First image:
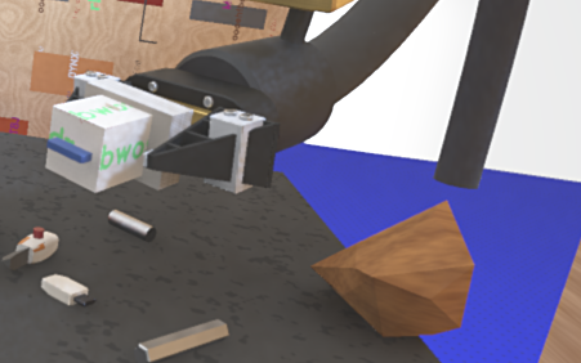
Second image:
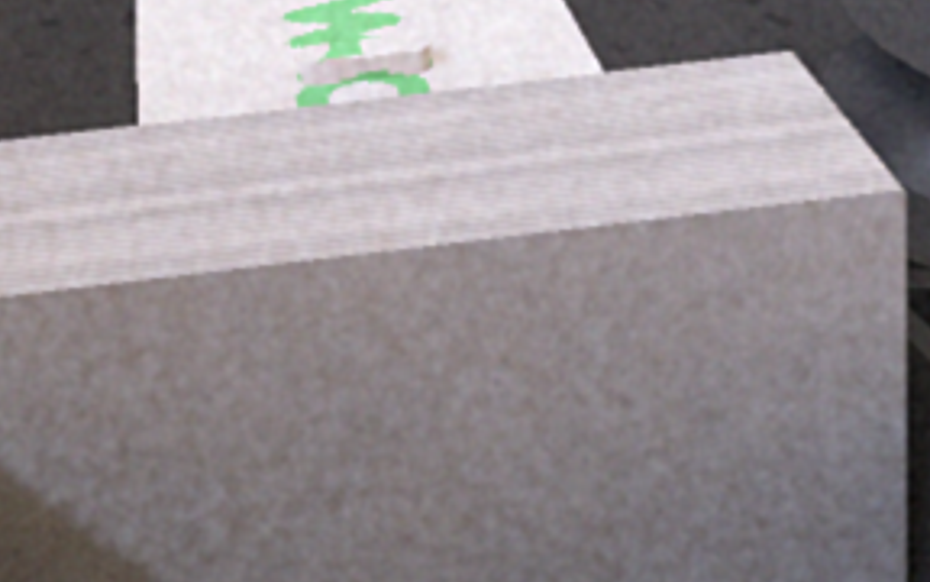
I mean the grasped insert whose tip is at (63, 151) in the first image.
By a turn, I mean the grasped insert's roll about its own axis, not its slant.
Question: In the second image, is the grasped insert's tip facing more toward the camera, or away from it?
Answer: Away
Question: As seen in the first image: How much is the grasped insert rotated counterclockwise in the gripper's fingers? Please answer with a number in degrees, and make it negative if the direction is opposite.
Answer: -5
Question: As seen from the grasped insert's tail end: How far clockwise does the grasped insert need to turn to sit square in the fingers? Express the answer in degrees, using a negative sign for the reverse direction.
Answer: 5
